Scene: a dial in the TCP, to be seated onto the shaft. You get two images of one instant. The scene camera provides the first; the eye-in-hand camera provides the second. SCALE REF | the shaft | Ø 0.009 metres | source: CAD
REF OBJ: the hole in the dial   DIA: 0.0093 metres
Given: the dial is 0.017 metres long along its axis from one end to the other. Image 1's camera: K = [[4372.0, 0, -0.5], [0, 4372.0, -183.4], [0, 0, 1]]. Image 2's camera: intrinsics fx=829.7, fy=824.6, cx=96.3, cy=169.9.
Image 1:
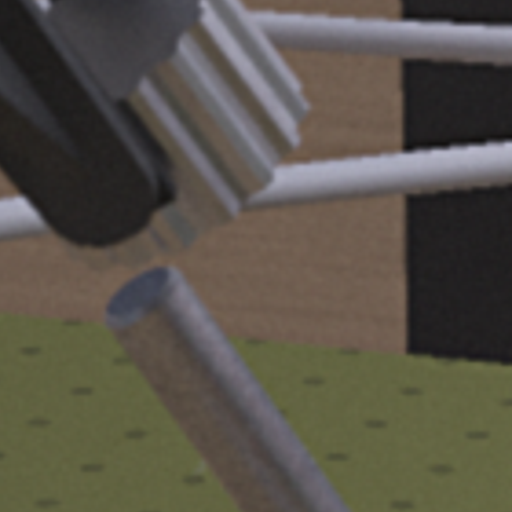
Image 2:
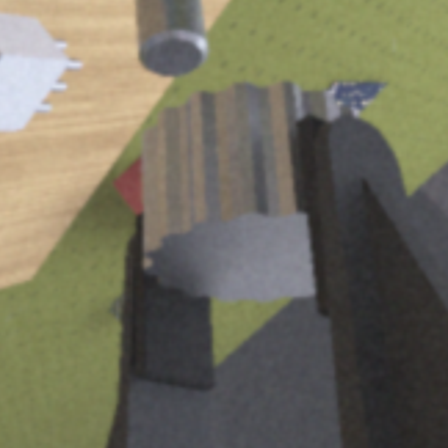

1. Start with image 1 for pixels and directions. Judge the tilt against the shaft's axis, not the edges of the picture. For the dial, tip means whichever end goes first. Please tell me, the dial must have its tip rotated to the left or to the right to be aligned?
To the left.
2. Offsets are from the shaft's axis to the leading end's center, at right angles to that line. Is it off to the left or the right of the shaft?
right
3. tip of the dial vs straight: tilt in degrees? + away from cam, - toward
+5°
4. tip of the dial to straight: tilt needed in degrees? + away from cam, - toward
-5°
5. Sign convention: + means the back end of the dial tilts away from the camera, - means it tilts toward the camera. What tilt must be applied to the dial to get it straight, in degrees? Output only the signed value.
+5
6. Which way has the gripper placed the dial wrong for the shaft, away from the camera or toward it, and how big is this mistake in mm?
Toward the camera, 4 mm.
